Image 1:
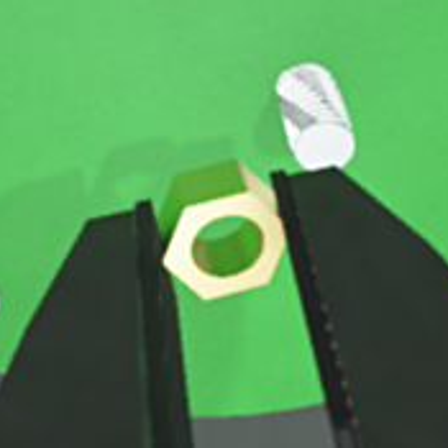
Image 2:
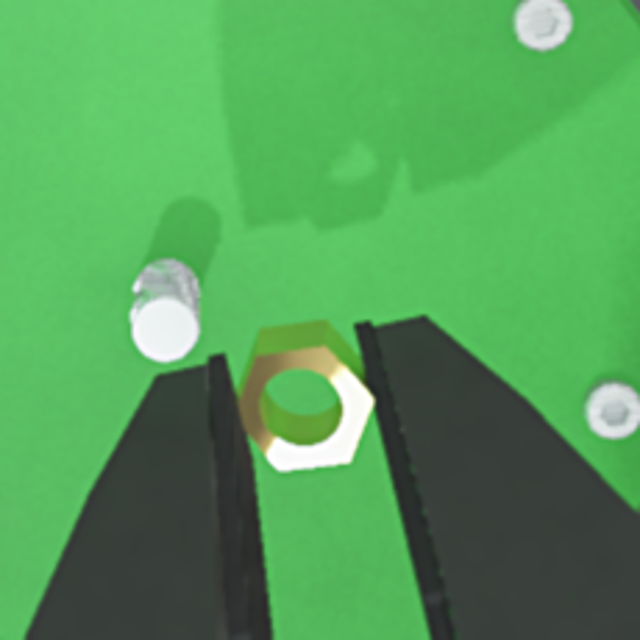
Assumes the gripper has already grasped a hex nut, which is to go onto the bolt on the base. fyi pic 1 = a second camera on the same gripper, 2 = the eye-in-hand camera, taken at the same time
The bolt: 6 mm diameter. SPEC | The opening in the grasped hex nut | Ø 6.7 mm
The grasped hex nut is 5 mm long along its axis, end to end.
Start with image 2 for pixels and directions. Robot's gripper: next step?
Tilt the hex nut's rear end 6° right and 3° closer to the camera, pivoting on its leading end. Move the hex nut 12 mm left and 1 mm closer to the camera. Then push it straight on.
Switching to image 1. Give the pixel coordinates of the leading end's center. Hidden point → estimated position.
[213, 208]
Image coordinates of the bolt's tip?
[324, 147]
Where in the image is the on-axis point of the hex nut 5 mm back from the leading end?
[227, 245]
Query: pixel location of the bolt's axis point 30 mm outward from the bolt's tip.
[405, 409]
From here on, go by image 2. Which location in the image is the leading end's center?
[304, 377]
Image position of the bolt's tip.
[164, 329]
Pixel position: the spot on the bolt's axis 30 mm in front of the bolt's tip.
[155, 509]
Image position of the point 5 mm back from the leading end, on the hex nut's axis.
[302, 407]
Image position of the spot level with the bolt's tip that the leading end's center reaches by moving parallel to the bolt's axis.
[297, 335]
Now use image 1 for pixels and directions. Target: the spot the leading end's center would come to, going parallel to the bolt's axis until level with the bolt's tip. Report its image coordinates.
[202, 147]
